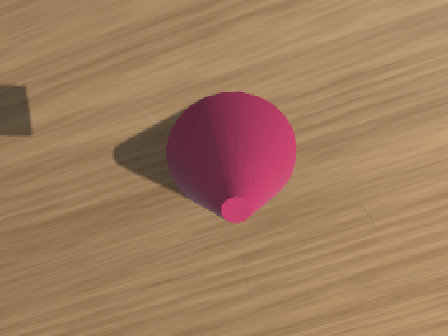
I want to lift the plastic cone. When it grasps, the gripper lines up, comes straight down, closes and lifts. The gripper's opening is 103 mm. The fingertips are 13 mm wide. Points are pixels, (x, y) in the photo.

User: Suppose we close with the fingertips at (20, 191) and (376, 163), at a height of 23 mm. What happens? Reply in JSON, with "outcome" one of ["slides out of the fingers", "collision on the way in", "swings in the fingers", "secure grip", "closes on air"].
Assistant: {"outcome": "secure grip"}
